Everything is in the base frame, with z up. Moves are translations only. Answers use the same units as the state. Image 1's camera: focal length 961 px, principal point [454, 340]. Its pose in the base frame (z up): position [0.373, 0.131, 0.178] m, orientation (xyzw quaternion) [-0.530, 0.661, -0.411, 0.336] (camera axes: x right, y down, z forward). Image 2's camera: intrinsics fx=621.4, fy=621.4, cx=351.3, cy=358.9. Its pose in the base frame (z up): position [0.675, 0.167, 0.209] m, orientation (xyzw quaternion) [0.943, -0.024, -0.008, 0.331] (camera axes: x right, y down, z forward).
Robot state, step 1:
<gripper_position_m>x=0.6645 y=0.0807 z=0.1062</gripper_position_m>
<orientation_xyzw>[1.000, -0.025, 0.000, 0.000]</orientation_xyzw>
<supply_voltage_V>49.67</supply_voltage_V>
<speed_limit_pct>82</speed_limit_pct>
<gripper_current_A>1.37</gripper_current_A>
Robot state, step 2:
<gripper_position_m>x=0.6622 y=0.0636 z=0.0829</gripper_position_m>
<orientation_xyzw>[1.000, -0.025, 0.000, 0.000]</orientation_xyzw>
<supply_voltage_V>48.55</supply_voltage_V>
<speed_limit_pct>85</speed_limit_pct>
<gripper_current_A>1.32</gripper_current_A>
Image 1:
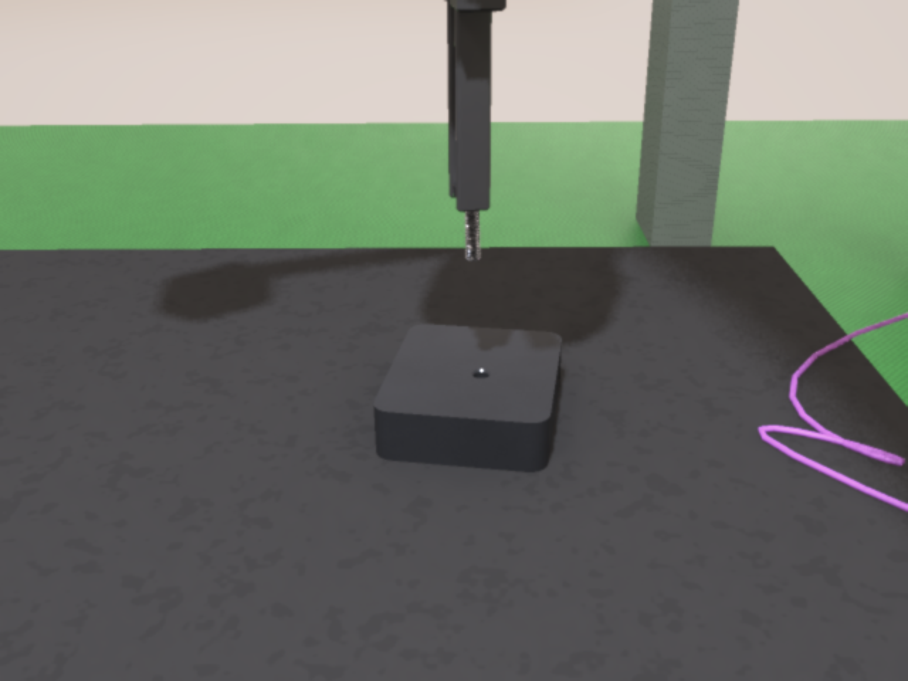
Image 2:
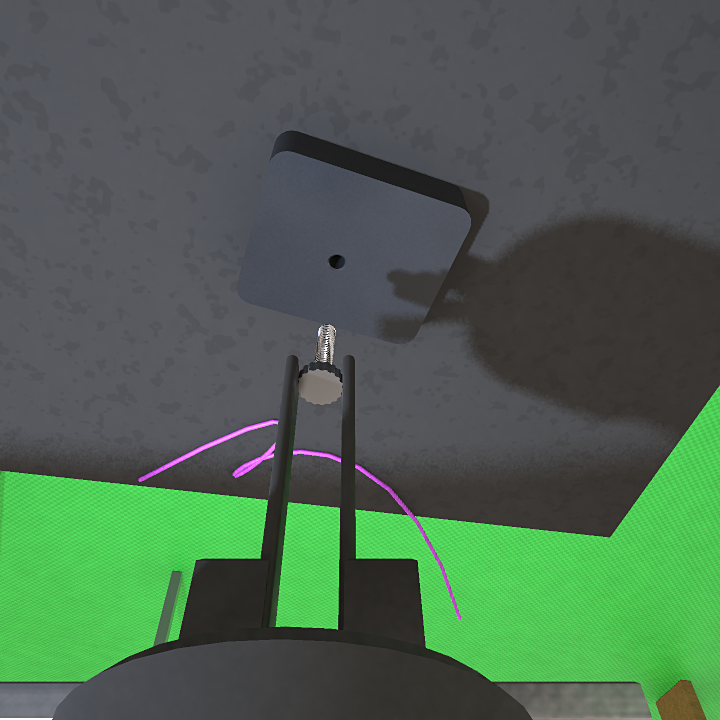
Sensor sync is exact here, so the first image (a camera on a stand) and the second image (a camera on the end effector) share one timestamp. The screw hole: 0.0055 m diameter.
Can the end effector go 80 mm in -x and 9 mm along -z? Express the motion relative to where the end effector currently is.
x=-0.0800 y=0.0000 z=-0.0090
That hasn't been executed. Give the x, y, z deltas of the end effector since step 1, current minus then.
x=-0.0023 y=-0.0171 z=-0.0233
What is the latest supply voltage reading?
48.55 V
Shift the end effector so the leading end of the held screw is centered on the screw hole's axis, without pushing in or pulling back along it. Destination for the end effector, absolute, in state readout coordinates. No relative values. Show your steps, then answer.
Now at x=0.6622 y=0.0636 z=0.0829
Move by x=0.0018 y=-0.0034 z=0.0000
x: 0.6622 + 0.0018 = 0.6640
y: 0.0636 - 0.0034 = 0.0602
z: 0.0829 + 0.0000 = 0.0829
Answer: x=0.6640 y=0.0602 z=0.0829
